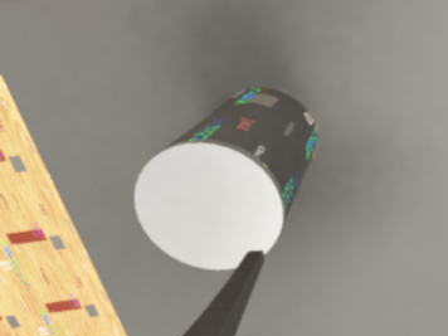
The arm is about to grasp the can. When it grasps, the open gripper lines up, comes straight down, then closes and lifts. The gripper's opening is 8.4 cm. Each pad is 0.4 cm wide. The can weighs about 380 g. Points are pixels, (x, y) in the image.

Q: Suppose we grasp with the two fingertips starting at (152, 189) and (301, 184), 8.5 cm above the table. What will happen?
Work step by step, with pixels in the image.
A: Way in: clear.
The fingers overlap it by 2.5 cm from their tips.
Width at the pads: 7.3 cm
Once gripped, the pads press on it head-on.
Weight: about 380 g
Center of mass: (244, 164), 0.0 cm horizontally from the middle of where it's gripped
The pads can hold that.
Answer: It's held firmly, and lifts cleanly.
